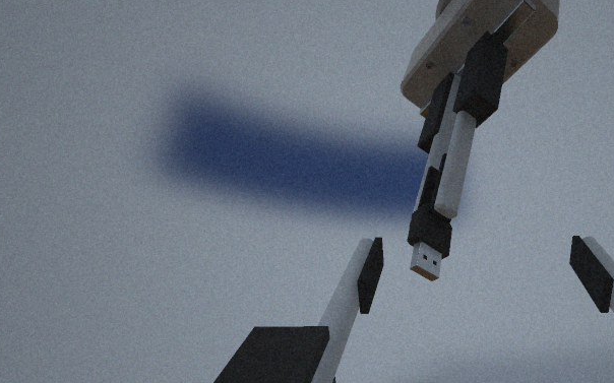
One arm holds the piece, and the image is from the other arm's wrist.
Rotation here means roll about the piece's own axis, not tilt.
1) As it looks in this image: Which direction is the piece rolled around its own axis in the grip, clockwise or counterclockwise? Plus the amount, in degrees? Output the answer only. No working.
7° clockwise
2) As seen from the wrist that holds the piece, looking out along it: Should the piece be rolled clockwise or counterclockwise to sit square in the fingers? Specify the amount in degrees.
7° clockwise
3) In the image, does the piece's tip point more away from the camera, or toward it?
toward
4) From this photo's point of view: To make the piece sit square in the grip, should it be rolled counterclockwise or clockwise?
counterclockwise
